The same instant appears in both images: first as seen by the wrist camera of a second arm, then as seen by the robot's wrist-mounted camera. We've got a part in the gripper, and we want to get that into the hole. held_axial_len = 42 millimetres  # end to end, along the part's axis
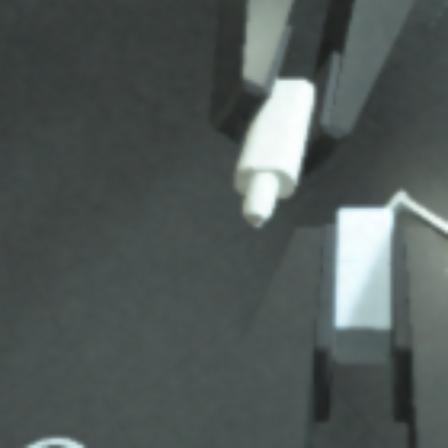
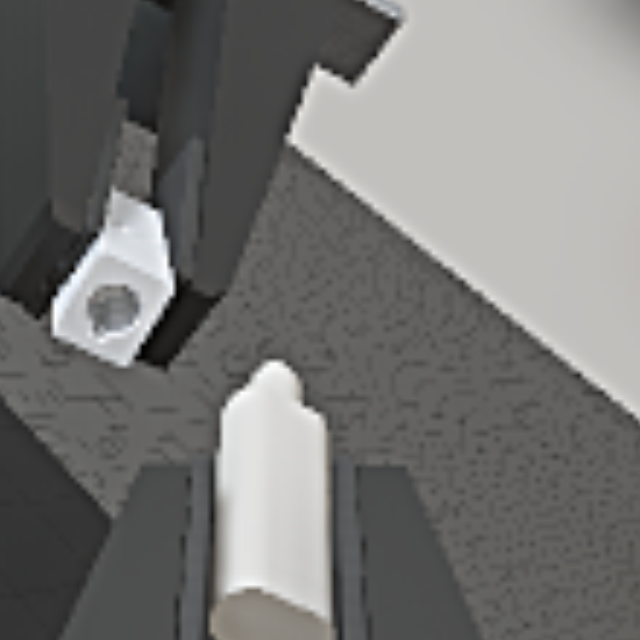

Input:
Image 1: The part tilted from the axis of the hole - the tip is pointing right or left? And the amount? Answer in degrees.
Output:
Left, 4°

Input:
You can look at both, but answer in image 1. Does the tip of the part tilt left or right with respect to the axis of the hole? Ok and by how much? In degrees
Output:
Left, 4°

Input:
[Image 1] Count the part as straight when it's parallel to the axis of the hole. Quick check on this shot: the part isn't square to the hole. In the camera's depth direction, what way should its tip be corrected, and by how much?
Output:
Away from the camera, 10°

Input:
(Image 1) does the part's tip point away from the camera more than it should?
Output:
no

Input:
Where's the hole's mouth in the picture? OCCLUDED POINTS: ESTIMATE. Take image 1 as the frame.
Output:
[364, 228]

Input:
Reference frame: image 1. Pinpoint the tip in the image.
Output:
[254, 218]

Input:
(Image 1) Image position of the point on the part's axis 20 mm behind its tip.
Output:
[272, 152]

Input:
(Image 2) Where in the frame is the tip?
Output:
[275, 373]

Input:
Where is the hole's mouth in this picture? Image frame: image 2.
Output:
[113, 310]

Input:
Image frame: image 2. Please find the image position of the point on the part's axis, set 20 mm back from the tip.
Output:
[274, 480]

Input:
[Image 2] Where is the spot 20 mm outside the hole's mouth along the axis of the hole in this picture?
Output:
[121, 391]

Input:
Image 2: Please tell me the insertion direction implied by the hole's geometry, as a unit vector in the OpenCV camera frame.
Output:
[-0.17, -0.29, 0.94]

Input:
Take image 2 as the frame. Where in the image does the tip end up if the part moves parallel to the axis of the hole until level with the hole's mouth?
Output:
[274, 370]

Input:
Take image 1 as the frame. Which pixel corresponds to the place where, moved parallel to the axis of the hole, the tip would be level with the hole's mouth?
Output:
[254, 221]
